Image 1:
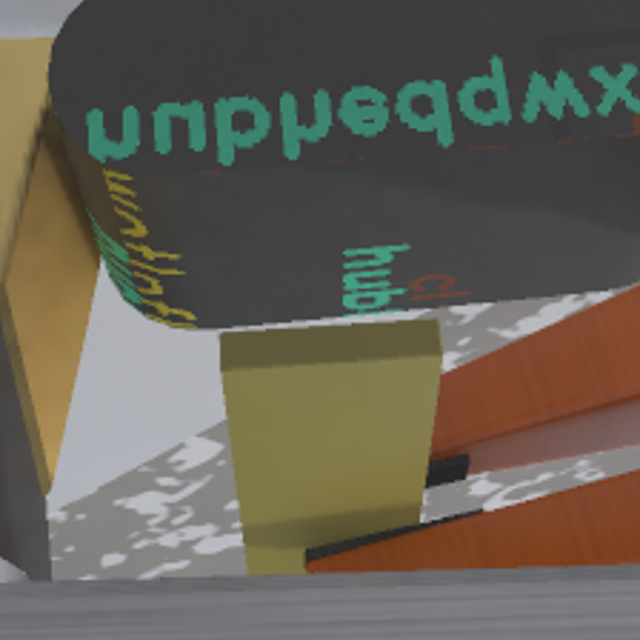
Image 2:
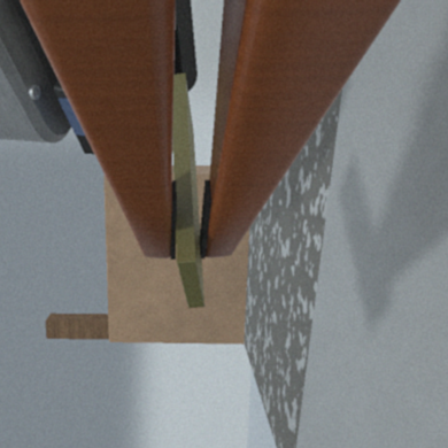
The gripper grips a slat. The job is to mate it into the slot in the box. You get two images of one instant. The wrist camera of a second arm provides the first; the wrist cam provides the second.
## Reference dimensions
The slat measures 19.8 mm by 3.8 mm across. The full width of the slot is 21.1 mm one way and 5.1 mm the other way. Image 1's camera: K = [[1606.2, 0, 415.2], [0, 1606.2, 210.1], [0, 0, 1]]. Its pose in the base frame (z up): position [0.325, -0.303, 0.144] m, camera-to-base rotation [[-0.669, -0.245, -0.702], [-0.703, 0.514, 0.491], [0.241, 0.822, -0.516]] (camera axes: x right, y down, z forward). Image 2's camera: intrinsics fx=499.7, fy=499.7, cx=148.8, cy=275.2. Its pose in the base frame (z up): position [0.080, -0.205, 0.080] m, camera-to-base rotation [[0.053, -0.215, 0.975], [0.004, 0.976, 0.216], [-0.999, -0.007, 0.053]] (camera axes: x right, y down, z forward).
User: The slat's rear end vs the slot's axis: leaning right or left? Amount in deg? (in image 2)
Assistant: left, 5°
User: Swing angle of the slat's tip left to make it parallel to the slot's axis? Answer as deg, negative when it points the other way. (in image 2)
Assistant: 5
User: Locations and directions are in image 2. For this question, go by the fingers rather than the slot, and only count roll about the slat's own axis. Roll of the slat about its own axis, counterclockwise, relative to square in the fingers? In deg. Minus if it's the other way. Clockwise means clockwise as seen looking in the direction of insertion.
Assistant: 9
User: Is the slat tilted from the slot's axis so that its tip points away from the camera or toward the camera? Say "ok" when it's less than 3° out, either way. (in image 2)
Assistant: ok
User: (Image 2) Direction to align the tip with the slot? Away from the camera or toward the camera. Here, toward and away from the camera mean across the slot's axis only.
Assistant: away
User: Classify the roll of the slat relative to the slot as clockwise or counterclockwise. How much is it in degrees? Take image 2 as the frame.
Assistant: counterclockwise, 2°
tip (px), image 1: (331, 343)
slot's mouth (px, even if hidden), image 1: (296, 227)
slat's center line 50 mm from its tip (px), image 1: (330, 534)
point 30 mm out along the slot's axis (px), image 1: (305, 366)
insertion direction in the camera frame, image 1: [0.04, -0.43, -0.90]
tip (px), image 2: (182, 104)
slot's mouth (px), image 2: (173, 58)
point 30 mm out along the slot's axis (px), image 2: (185, 122)
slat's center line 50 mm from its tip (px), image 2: (190, 253)
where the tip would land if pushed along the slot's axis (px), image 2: (172, 51)
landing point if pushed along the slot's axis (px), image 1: (328, 222)
